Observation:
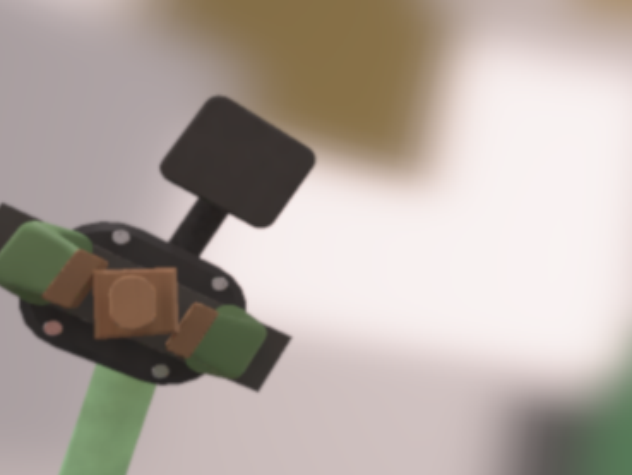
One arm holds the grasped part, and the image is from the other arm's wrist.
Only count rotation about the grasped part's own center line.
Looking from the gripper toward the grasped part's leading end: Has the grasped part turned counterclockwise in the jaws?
No
